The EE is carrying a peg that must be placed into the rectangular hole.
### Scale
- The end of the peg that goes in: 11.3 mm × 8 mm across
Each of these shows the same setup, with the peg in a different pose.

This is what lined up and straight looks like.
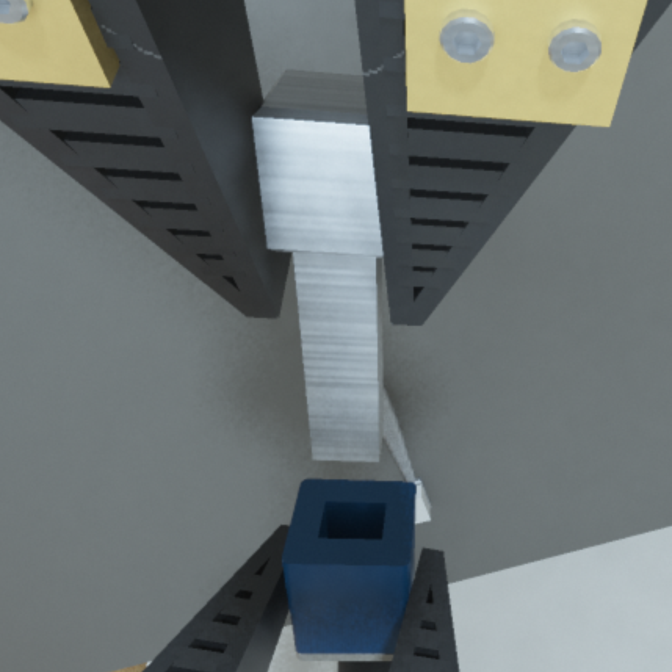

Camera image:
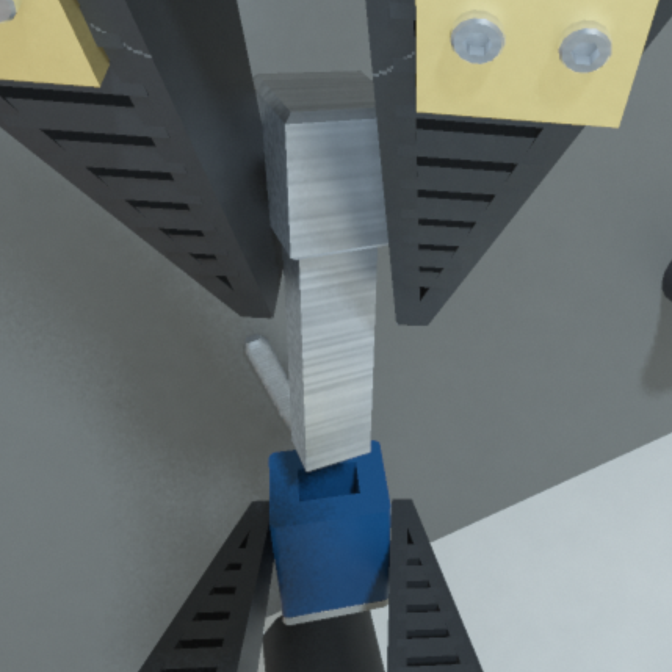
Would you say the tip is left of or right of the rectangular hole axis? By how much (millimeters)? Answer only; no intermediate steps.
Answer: right, 0.8 mm

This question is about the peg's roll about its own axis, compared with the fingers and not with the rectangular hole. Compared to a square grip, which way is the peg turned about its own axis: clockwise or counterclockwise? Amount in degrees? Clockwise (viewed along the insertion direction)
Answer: counterclockwise, 28.5 degrees

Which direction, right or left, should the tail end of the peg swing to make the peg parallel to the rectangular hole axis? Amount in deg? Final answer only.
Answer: left, 1.9 degrees

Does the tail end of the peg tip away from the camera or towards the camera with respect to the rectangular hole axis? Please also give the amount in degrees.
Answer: away, 0.5 degrees

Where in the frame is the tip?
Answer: (331, 447)

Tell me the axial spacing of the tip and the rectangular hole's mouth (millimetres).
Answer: 22.7 mm

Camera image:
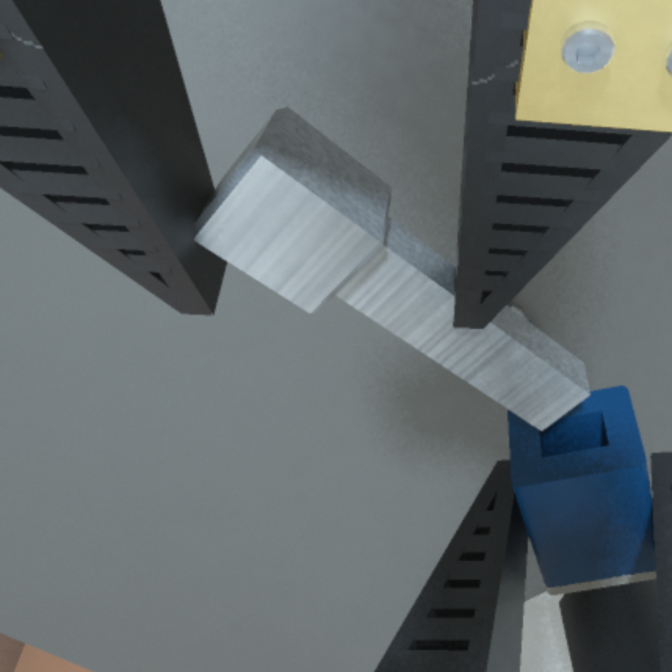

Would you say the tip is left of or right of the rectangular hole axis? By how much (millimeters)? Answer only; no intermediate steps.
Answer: 0.0 mm

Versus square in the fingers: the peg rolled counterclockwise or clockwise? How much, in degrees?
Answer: counterclockwise, 0.6 degrees

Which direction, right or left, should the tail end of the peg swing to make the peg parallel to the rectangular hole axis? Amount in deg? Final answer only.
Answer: right, 34.0 degrees

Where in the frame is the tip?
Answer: (564, 397)

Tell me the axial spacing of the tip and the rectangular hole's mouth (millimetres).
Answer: 9.3 mm

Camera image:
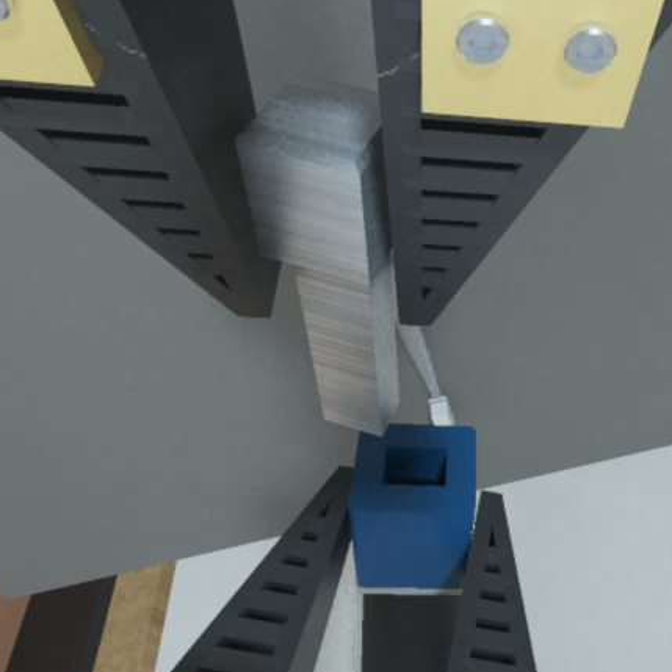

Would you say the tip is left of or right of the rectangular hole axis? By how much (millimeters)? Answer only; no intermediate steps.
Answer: left, 9.7 mm

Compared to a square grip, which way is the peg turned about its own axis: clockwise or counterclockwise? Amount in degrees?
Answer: clockwise, 17.6 degrees

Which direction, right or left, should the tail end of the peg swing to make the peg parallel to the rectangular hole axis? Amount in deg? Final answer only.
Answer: right, 1.6 degrees

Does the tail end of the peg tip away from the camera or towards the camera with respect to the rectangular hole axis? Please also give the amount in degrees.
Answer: towards, 4.8 degrees

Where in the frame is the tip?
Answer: (362, 411)

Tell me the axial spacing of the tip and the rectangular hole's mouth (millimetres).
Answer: 11.3 mm
